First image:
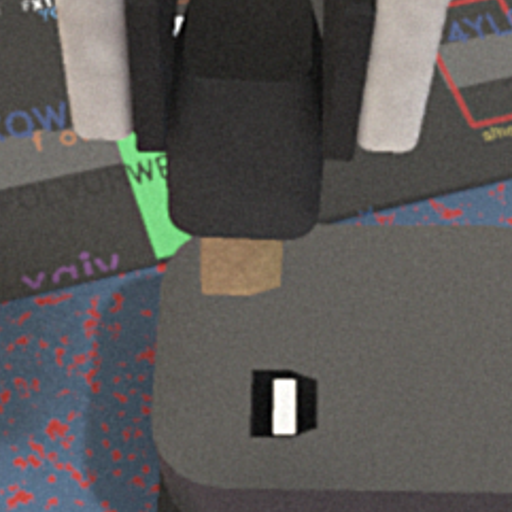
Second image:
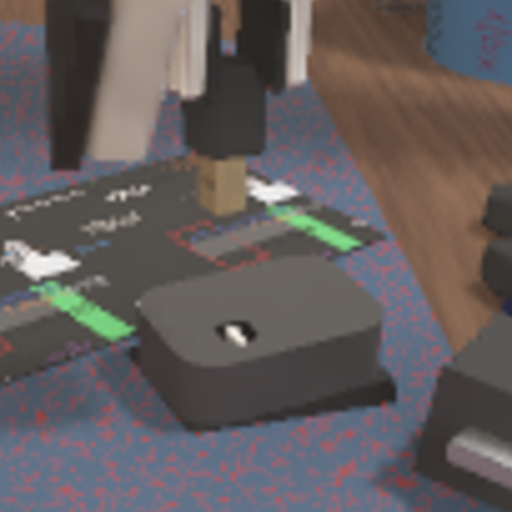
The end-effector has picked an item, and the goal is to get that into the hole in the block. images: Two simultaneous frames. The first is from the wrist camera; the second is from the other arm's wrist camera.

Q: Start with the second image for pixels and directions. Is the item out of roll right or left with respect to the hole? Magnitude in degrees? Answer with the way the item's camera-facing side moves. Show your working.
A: Across its tip, its midline runs from [206, 210] to [239, 204]
Matched to the hole, that would run from [206, 210] to [239, 204]
So it's rolled about 0°
Answer: 0°
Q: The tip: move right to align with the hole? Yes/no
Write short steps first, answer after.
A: Tip at [223, 207], hole at [237, 332]
Gap along the axis ≈ 29.1 mm
Pushed straight in, it lands at [219, 333]
Its miss has a component of 17.8 px left
Scale that way ≈ 4.84 px/mm
Offset = 17.8 / 4.84 = 3.7 mm
Answer: Yes
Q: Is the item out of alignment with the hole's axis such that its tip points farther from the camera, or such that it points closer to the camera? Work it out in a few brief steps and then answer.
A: If it were straight, the item would be seen about 63° from end-on
It's seen about 72° from end-on
Its rear end leans 72 - 63 = 9° farther from the camera, so its tip points closer to the camera
Answer: Closer
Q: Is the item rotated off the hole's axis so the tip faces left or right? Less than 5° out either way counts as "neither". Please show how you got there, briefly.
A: Tip at [223, 207]
20 mm back along its center line: [223, 108]
If it were straight, that would be at [225, 113]
The difference has a component of 2.0 px left
At about 5.23 px/mm, that's 2.0 / 5.23 = 0.4 mm
Its rear end leans asin(0.4 / 20) = 1° that way, so its tip points right
Answer: neither
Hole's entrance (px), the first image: [284, 403]
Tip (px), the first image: [242, 263]
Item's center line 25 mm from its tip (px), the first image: [247, 70]
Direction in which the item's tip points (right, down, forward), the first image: [-0.02, 0.67, 0.74]
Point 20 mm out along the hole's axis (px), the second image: [240, 247]
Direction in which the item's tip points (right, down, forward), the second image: [0.06, 0.95, 0.30]
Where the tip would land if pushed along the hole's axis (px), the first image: [253, 393]
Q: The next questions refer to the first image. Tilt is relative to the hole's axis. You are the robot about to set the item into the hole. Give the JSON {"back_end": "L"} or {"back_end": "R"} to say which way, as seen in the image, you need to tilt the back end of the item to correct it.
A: {"back_end": "L"}
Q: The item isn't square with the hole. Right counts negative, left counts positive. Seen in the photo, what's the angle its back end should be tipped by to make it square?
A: 4°
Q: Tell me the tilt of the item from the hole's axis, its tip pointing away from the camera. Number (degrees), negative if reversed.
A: -8
